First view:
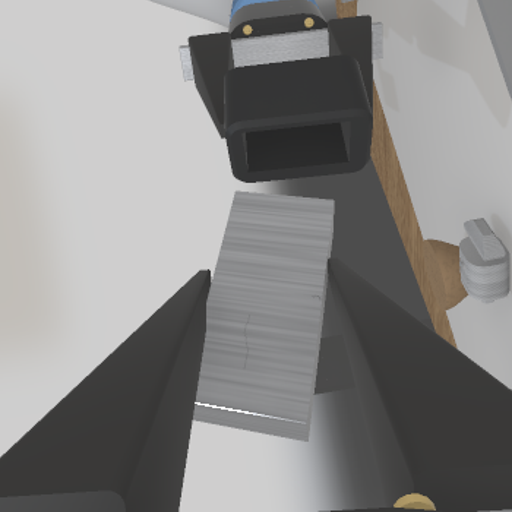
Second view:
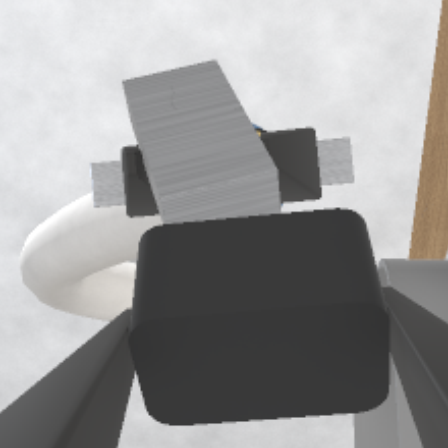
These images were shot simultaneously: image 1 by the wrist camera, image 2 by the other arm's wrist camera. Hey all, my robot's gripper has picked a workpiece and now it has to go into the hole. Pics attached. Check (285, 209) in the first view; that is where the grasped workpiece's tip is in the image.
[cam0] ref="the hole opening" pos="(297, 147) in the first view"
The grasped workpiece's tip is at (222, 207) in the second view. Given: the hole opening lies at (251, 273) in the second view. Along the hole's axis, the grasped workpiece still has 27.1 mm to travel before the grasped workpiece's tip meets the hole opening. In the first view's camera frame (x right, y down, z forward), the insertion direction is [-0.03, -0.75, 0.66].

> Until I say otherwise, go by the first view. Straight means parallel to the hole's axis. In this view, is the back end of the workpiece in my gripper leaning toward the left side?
Yes
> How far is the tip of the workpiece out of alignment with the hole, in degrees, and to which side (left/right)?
14 degrees, right
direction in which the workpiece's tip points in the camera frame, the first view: [0.21, -0.76, 0.62]
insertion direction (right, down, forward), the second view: [-0.01, 0.60, -0.80]
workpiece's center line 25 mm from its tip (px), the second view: (201, 158)
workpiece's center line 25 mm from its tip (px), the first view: (273, 275)
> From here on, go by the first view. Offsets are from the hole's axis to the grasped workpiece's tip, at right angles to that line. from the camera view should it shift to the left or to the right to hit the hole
to the right
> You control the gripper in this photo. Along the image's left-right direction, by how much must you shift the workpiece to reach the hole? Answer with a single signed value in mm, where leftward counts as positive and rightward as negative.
-6.8 mm
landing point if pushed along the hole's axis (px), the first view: (278, 149)
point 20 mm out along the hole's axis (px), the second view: (248, 221)
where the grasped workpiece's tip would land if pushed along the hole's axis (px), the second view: (224, 276)
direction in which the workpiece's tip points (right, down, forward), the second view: [0.23, 0.55, -0.80]
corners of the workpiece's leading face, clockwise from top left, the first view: (235, 190), (334, 199), (333, 227), (240, 218)
